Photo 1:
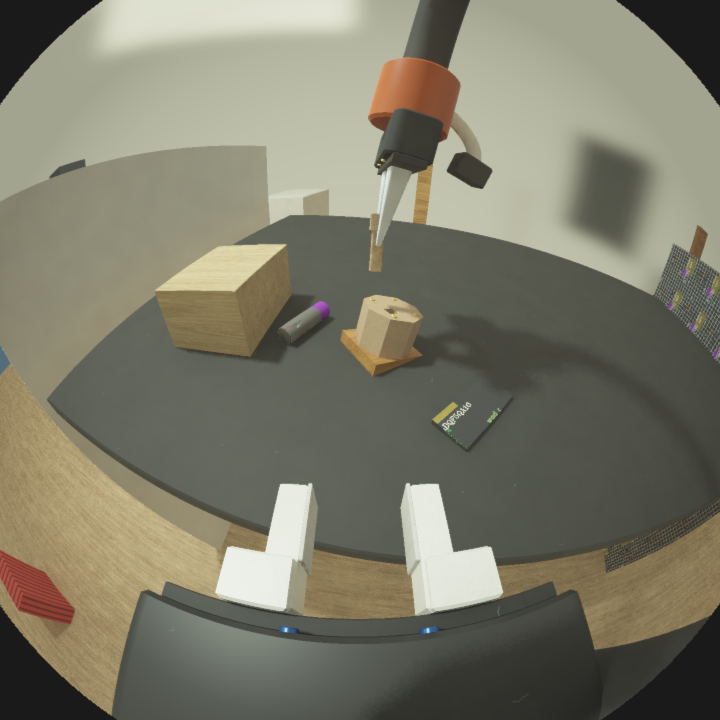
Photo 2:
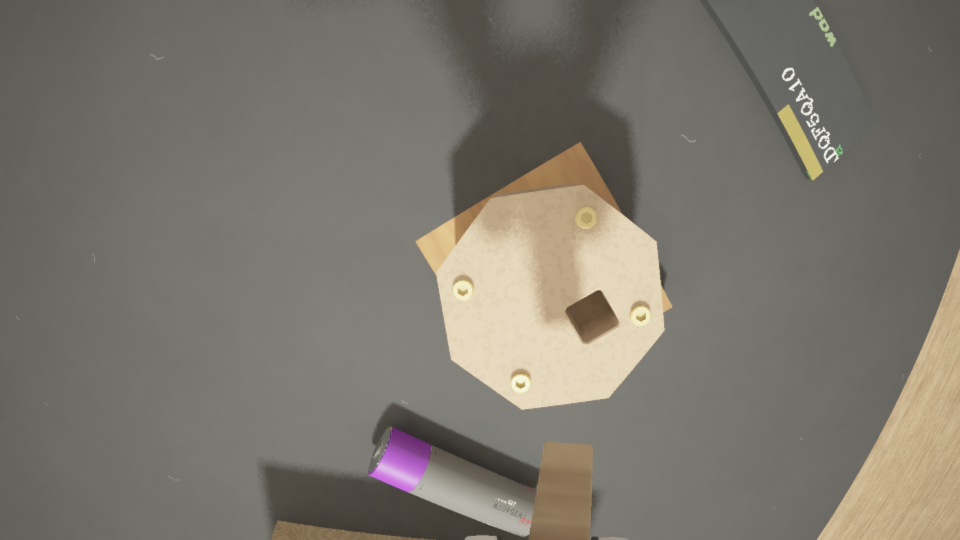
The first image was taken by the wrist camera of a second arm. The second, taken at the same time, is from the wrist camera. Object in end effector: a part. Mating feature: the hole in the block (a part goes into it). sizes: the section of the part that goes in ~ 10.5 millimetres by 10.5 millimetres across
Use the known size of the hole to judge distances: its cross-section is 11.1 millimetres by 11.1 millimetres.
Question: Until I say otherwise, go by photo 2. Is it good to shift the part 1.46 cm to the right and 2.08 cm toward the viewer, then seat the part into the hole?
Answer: No. Tilt the part's rear end 9 degrees to the right and 7 degrees toward the viewer, pivoting on its tip. Roll it 32 degrees anticlockwise, as seen from its rear end. Then make that move, and slide it straight in.
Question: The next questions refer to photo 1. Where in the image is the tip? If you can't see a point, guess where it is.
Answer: (375, 270)
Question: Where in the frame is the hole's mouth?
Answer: (391, 311)
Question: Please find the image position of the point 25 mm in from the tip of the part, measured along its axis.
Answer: (377, 244)
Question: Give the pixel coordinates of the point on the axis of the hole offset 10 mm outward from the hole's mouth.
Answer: (394, 301)
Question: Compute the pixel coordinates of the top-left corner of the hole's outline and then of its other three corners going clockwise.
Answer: (383, 308), (392, 308), (399, 313), (390, 314)
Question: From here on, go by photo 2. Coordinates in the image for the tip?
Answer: (567, 462)
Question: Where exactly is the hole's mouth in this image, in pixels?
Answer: (592, 316)
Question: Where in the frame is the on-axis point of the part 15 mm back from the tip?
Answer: (562, 509)
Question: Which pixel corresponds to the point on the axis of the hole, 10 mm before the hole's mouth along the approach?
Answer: (597, 327)
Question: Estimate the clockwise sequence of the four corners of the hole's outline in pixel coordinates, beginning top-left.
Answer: (563, 309), (601, 288), (621, 324), (584, 344)
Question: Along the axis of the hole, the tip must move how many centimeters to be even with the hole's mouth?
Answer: 3.35 cm
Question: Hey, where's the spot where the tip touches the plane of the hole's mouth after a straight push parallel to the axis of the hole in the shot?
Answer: (558, 402)
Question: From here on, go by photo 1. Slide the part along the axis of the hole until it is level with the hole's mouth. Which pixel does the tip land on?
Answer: (366, 302)
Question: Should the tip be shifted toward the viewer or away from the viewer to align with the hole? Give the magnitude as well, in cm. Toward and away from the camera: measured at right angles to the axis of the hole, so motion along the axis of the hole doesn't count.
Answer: toward, 0.33 cm
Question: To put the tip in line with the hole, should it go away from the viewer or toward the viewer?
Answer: toward
